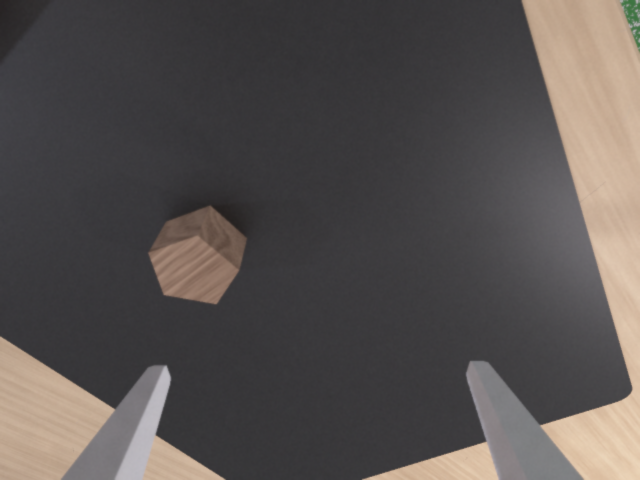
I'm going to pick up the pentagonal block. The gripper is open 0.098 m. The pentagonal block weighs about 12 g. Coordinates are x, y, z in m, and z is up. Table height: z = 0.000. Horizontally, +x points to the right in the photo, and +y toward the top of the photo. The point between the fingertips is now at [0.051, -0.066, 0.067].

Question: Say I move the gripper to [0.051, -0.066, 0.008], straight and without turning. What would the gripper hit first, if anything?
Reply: The pentagonal block

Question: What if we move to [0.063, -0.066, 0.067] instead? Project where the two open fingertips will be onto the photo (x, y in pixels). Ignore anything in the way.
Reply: [204, 371] and [503, 366]

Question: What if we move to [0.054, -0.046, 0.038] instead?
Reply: [188, 268] and [462, 265]
